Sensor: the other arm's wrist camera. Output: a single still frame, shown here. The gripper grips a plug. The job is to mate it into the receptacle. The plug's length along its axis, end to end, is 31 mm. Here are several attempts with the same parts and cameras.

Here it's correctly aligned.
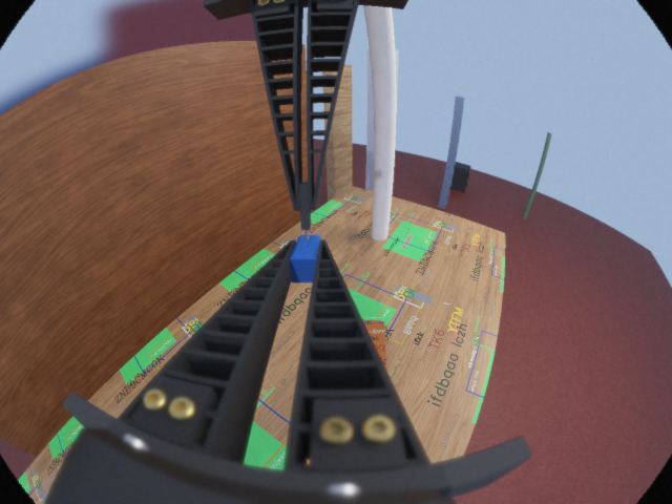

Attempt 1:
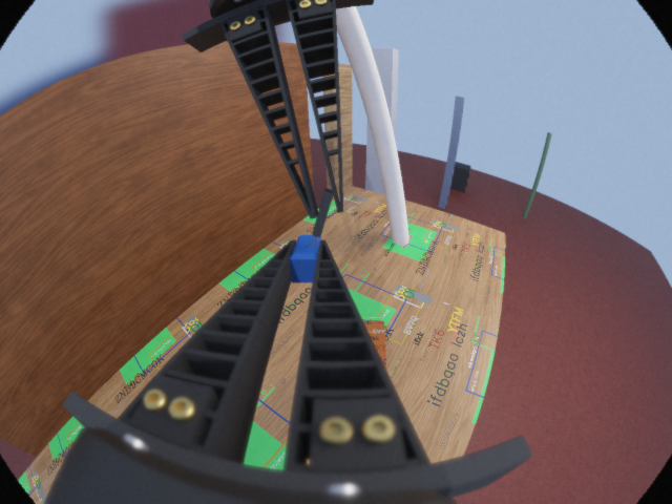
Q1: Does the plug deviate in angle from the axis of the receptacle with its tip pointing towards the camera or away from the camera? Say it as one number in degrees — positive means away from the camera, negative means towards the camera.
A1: 8
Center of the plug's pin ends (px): (313, 245)
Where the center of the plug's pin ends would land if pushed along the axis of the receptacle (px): (313, 245)
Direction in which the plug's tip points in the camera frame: [-0.28, 0.83, 0.48]

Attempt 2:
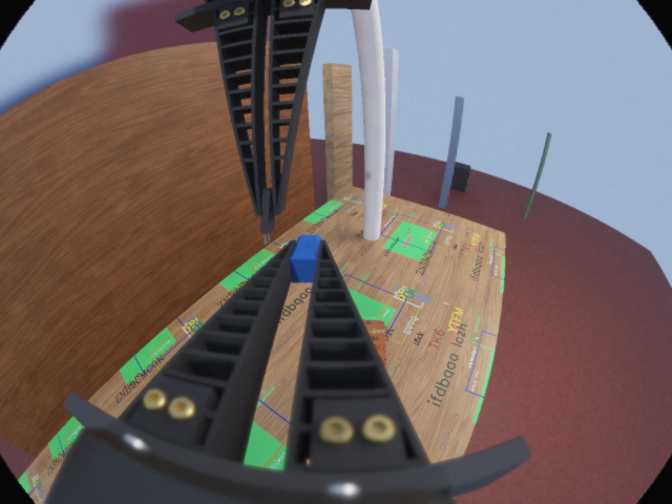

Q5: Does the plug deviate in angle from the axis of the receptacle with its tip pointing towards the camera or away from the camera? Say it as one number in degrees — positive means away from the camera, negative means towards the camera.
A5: 2
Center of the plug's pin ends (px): (266, 243)
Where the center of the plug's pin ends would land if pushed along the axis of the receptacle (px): (266, 243)
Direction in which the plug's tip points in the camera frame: [-0.16, 0.90, 0.41]

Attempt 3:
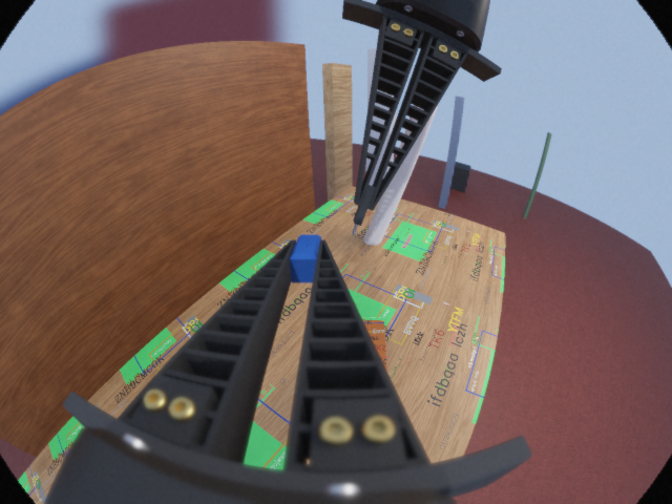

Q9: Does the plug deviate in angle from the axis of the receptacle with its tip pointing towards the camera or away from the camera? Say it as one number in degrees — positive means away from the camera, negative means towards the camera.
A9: -5
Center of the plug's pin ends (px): (352, 234)
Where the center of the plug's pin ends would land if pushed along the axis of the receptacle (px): (352, 235)
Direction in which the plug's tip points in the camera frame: [-0.33, 0.90, 0.30]

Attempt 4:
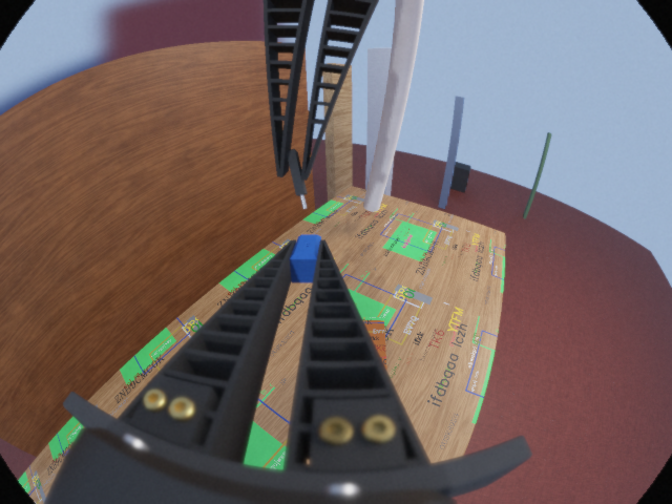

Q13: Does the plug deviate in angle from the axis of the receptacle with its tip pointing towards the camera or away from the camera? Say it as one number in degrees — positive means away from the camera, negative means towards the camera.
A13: -15
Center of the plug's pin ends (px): (305, 208)
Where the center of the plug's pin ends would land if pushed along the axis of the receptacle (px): (306, 245)
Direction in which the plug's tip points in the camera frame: [0.22, 0.96, 0.18]

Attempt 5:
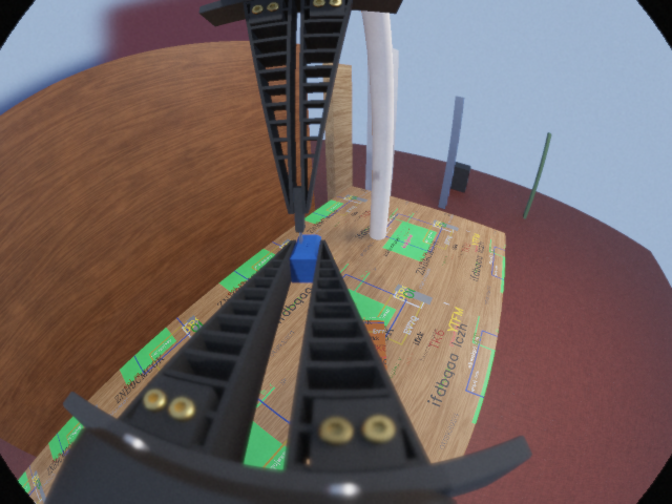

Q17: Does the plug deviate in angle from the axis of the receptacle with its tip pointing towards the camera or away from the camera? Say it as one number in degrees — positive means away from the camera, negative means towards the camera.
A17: 0
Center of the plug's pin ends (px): (301, 242)
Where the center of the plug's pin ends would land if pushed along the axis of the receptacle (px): (301, 242)
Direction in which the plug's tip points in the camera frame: [0.00, 0.91, 0.41]

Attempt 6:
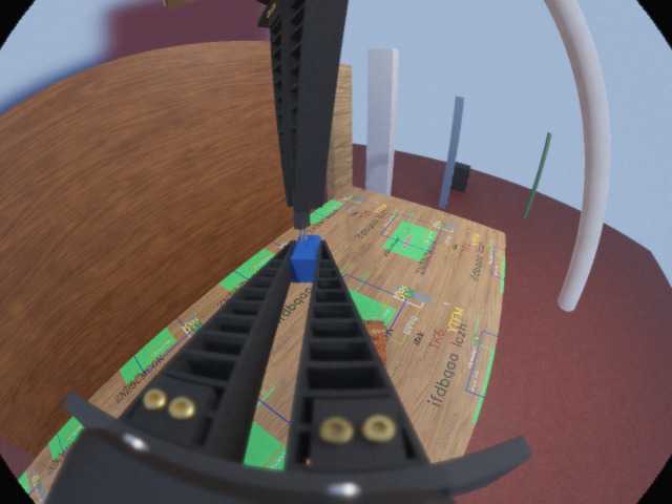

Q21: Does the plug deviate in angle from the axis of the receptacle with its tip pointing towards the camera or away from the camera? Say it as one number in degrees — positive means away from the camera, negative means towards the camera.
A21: 0
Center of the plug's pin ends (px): (303, 240)
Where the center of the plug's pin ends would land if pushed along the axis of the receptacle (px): (303, 248)
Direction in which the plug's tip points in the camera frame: [0.00, 0.91, 0.41]

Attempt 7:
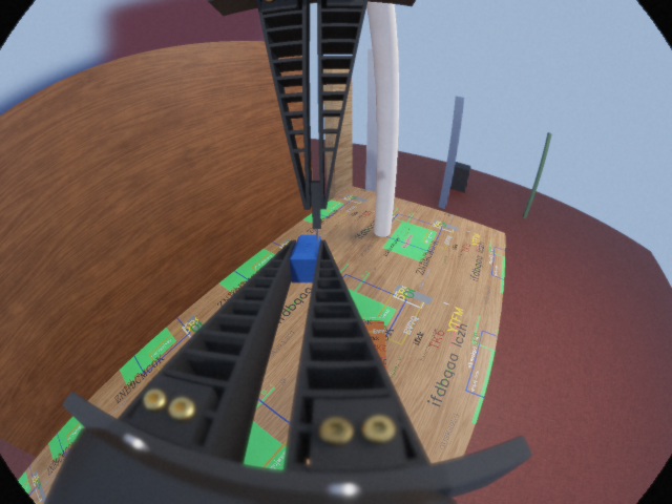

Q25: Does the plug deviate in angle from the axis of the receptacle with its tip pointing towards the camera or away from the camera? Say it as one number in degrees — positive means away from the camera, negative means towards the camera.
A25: 1
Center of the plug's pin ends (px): (317, 239)
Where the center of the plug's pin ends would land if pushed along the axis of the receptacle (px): (317, 244)
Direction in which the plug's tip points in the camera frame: [0.01, 0.90, 0.43]
